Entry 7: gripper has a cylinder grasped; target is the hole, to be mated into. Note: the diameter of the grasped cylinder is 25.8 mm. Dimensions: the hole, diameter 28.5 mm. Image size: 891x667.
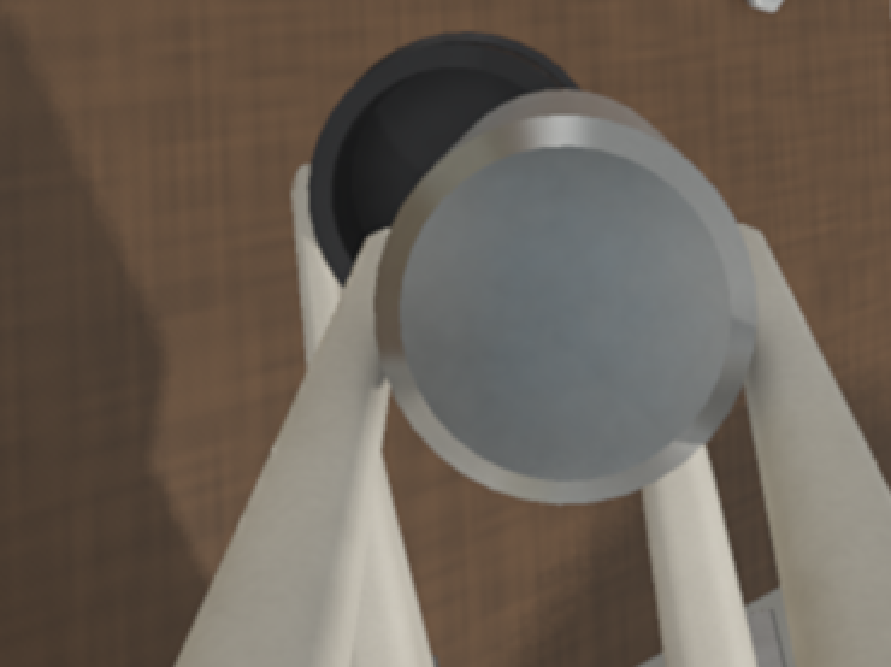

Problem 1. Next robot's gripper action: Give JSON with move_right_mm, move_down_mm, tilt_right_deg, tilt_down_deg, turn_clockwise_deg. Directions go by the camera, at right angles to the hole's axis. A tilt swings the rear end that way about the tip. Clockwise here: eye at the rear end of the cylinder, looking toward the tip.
{"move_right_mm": -12.4, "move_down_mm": -0.5, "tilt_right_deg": 0, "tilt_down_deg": 0, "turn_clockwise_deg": 0}
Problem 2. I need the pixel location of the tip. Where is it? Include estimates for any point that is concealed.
x=563, y=215
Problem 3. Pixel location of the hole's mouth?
x=454, y=191
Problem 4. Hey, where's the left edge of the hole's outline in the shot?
x=330, y=191
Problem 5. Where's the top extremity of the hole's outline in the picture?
x=454, y=67
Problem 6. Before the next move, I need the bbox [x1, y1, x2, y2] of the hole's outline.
[330, 67, 578, 316]
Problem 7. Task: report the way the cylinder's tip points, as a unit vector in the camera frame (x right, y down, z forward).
[0.03, 0.07, 1.00]
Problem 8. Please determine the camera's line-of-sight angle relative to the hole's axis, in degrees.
6.0°
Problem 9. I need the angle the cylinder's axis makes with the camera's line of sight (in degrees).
5.7°
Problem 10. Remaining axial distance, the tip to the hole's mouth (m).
Can't tell exactly from nearly end-on: probably 0.0140 to 0.0350 m. A look from the side would help.
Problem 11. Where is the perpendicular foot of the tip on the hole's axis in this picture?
x=441, y=210
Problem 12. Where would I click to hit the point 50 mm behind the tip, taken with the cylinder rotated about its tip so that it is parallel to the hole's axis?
x=564, y=283
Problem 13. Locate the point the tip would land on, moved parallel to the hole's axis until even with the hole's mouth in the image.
x=562, y=196
